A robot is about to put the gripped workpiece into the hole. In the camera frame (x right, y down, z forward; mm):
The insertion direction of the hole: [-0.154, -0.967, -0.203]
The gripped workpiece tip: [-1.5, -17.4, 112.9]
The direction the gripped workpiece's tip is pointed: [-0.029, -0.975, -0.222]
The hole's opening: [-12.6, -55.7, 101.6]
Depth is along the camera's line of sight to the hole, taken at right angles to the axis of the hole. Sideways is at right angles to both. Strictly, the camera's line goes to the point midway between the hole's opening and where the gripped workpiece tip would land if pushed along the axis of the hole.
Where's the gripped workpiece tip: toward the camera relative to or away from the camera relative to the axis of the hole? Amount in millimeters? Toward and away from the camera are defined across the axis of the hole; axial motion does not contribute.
away, 3 mm
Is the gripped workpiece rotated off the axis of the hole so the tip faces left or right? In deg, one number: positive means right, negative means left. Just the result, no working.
7
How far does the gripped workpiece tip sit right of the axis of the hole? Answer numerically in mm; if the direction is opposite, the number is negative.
5
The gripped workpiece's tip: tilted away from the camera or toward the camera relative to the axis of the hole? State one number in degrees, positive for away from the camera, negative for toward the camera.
-1
